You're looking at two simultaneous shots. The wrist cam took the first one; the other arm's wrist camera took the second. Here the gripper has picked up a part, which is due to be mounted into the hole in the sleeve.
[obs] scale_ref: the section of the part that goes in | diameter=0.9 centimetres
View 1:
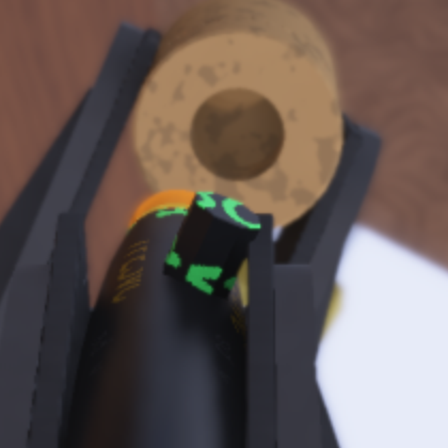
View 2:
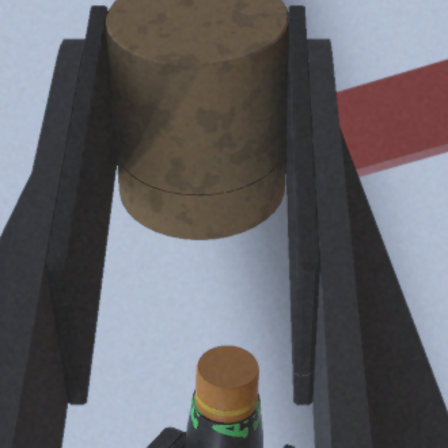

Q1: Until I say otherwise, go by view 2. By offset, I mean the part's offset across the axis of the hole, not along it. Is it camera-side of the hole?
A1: Yes.

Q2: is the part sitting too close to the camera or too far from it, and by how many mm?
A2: too close to the camera, 5 mm

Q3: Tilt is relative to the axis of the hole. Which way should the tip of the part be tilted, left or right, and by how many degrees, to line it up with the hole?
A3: Left, 3 degrees

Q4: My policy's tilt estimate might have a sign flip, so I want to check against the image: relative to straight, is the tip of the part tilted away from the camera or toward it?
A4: The tip is tilted away from the camera.

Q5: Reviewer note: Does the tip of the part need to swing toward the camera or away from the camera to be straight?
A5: The tip needs to swing 4° toward the camera.

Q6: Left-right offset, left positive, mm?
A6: -3 mm

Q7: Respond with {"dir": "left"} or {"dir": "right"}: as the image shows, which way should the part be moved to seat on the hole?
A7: {"dir": "left"}
